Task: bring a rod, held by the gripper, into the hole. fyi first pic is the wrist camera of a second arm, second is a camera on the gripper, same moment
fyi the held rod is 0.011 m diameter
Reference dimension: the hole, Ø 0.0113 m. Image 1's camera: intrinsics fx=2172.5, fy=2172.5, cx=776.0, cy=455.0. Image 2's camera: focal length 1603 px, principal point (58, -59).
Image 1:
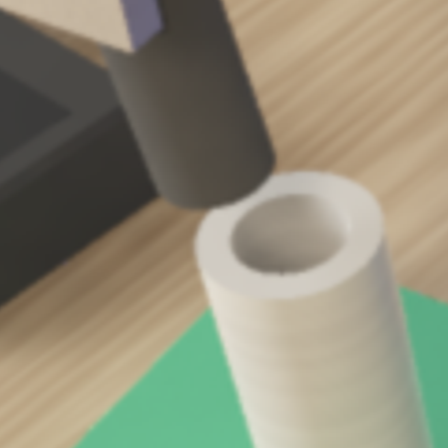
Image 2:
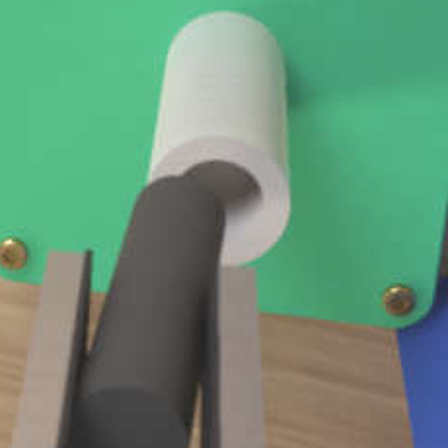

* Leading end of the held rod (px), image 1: (216, 168)
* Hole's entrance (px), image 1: (290, 233)
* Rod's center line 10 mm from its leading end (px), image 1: (183, 82)
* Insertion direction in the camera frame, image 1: [0.02, 0.66, 0.75]
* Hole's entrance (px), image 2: (217, 202)
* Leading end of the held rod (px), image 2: (179, 218)
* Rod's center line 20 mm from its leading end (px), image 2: (160, 296)
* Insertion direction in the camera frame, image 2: [0.12, -0.28, 0.95]
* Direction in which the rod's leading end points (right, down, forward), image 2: [0.17, -0.24, 0.96]
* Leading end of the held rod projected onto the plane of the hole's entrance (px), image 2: (183, 180)
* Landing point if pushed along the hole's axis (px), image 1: (240, 255)

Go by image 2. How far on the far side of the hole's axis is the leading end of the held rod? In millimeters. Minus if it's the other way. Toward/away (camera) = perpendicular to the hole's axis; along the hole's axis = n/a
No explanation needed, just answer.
-2.5

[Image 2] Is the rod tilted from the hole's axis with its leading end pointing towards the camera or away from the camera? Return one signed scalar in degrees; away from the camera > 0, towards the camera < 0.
2

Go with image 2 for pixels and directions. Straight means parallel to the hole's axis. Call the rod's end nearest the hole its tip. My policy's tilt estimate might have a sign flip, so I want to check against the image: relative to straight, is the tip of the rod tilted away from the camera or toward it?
The tip is tilted away from the camera.

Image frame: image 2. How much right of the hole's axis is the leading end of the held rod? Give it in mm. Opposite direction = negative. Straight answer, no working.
-4.4

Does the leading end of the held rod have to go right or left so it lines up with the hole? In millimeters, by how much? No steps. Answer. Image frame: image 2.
4.4 mm right

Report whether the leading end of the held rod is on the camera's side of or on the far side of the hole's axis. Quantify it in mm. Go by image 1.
1.3 mm to the camera's side

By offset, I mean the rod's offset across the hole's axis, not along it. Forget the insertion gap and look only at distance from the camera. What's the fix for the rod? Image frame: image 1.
Move it away from the camera.

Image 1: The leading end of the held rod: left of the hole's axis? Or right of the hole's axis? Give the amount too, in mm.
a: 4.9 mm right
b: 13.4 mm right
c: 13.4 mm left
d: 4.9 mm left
d

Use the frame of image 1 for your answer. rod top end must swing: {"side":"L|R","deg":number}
{"side":"R","deg":4}

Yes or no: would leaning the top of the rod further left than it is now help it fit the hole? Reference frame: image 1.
no
